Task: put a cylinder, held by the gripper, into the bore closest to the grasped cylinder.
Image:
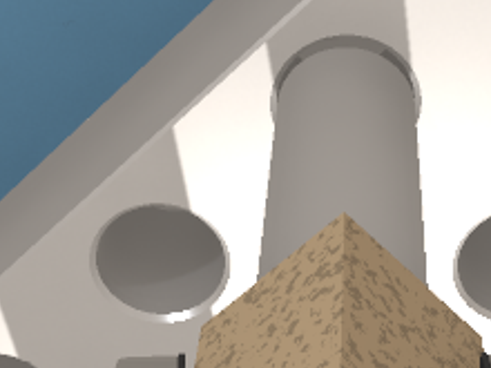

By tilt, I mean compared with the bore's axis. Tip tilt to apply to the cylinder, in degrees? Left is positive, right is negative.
+3°

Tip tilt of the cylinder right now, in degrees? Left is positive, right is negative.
-3°

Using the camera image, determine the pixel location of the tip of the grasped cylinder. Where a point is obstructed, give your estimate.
(346,105)

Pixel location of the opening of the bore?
(345,103)

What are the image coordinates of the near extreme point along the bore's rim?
(340,41)

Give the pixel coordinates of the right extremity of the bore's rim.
(414,98)

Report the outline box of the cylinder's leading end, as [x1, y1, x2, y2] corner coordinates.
[287, 52, 404, 156]

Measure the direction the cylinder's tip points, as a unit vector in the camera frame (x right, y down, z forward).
[0.07, -0.46, 0.89]

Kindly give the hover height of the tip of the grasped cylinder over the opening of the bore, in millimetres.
1

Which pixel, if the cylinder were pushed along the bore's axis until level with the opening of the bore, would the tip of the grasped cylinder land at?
(345,103)

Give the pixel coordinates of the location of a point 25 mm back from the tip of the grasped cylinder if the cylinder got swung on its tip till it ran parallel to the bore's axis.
(352,184)
